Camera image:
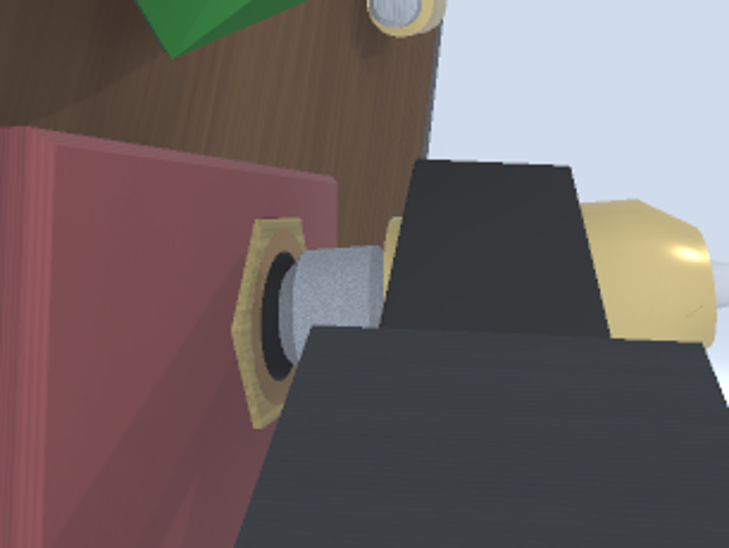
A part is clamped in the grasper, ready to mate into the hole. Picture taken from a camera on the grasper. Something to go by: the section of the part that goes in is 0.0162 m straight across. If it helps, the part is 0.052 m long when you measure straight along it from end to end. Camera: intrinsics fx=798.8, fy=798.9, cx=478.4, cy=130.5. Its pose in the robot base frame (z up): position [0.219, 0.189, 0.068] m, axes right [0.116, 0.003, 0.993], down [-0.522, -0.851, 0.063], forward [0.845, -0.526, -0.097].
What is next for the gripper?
Swing the part's tail end 3.3 degrees toward the bottom of the picture and 2.0 degrees to the near side, pivoting on its leading end. Then slide it straight in.
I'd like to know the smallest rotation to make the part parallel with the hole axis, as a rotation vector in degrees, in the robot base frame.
[1, -4, 0]
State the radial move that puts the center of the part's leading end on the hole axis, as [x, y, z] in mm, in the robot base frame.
[0.1, -0.1, 0.0]
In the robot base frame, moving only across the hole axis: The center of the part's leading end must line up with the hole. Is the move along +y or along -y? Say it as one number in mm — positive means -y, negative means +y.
0
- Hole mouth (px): (283, 314)
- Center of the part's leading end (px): (291, 315)
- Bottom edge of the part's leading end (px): (292, 360)
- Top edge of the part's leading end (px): (291, 270)
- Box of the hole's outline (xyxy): [260, 251, 302, 381]
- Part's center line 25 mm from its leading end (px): (484, 301)
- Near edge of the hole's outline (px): (260, 315)
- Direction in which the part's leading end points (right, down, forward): [-1.00, 0.08, 0.04]
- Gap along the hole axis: 1 mm
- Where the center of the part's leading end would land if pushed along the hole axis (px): (282, 315)
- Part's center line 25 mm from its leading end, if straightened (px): (484, 312)
